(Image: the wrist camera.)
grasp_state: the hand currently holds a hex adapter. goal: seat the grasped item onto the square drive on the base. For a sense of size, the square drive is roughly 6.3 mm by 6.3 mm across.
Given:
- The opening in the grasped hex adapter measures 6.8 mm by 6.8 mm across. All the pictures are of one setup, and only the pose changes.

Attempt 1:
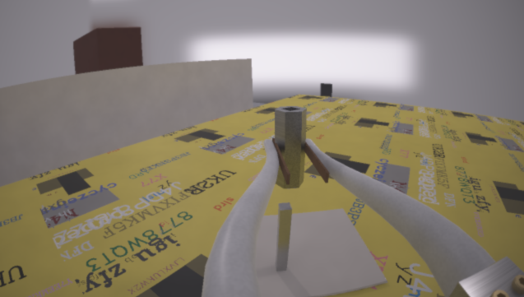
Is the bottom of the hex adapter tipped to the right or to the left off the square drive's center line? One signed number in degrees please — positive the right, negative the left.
0
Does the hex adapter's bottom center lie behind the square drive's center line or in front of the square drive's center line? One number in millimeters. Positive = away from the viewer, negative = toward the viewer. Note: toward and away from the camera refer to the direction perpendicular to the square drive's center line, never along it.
4
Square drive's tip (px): [285, 205]

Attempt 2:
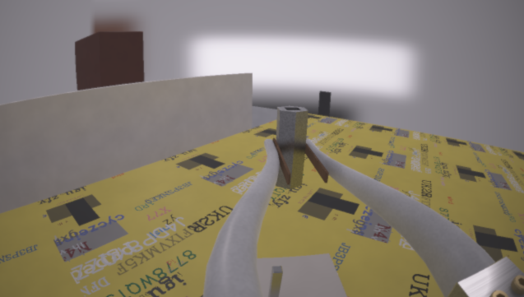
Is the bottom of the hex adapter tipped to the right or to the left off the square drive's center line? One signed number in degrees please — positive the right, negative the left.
0
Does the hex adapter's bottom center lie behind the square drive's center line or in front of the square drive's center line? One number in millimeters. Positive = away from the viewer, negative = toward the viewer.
0
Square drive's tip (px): [277, 268]

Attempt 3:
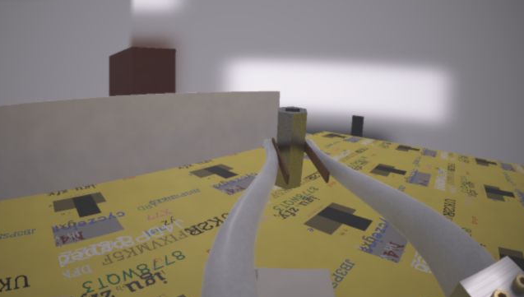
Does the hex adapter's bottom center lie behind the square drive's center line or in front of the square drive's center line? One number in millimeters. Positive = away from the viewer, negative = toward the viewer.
12
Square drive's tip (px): [252, 271]
